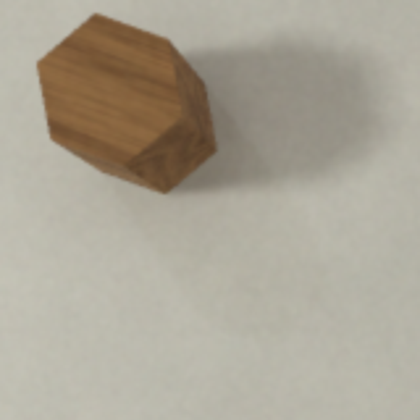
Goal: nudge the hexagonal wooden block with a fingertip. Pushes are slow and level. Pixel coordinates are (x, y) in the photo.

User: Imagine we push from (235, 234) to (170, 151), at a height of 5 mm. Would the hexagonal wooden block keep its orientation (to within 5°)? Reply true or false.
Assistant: true
